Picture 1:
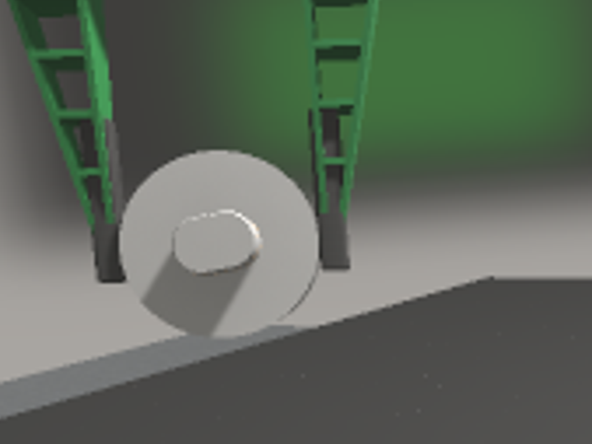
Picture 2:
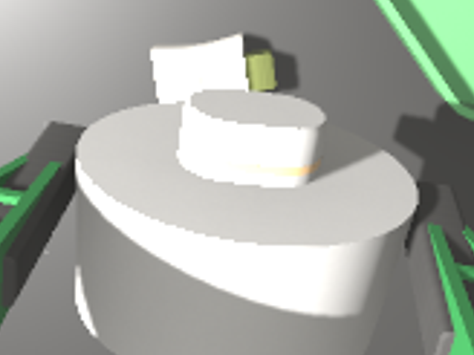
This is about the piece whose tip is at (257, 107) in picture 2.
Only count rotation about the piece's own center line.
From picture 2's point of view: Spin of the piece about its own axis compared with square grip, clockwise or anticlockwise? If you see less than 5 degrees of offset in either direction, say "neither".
anticlockwise
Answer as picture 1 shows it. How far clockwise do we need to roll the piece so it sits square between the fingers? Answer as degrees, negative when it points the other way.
8.3
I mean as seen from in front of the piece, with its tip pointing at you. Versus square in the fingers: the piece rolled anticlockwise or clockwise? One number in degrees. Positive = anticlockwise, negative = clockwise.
8.3
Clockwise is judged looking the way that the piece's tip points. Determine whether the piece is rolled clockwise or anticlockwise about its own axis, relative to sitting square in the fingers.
clockwise
